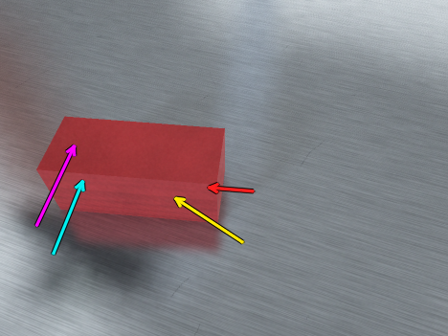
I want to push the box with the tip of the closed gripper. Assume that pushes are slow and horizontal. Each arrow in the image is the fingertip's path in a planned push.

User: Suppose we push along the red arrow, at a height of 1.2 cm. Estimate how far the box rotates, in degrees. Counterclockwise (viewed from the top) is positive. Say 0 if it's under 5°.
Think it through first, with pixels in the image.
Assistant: The push goes from (252, 191) to (209, 187).
In the image, it goes mostly left.
The center of mass is at (141, 169). Projected to the push's height, it's at (143, 176).
The push's line passes through the center of mass.
Pushing left, through the center of mass, slides it with almost no turn.
Answer: 0
